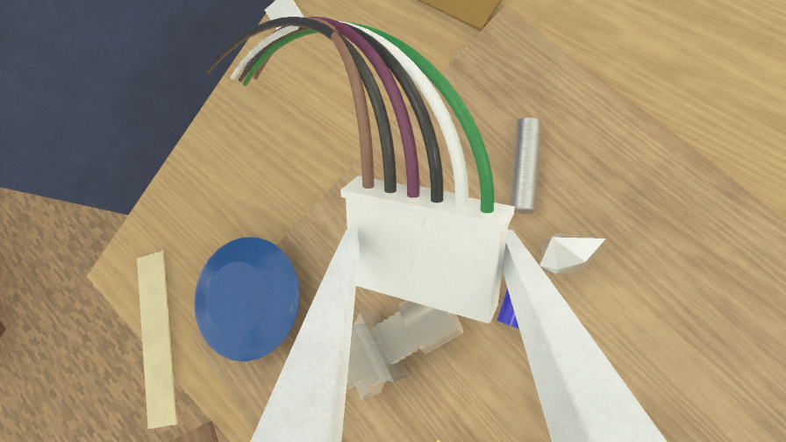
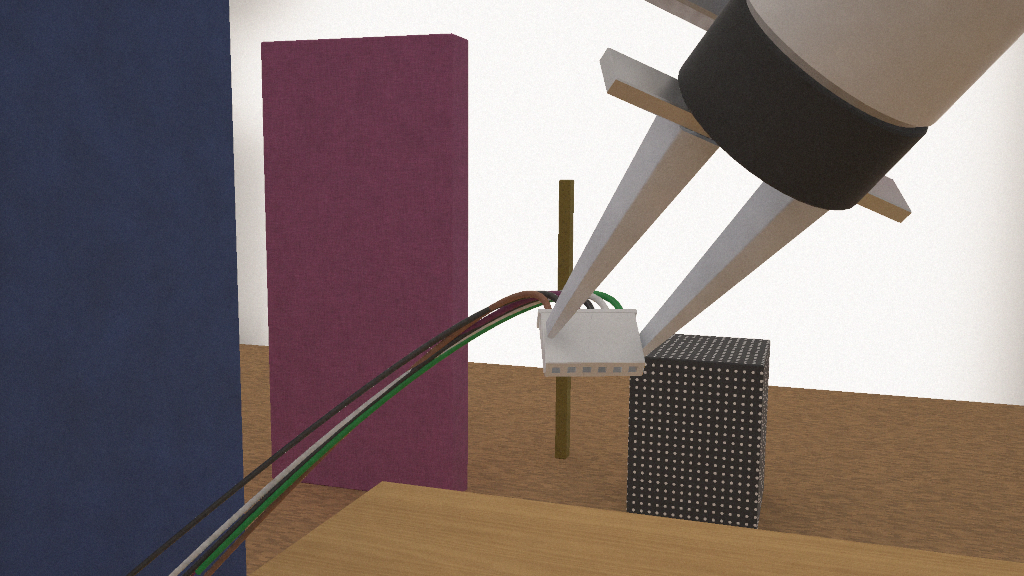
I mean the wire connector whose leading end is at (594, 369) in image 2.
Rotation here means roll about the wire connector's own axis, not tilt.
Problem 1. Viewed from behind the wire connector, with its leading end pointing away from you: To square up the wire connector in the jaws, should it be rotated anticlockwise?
yes

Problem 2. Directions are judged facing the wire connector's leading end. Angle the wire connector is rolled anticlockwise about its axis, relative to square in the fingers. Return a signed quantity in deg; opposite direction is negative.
+25

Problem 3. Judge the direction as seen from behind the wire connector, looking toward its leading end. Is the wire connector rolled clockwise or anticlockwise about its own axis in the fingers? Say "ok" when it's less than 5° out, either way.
clockwise

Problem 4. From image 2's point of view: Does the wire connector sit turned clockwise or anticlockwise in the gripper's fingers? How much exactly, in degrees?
25° anticlockwise

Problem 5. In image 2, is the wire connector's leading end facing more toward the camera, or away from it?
toward
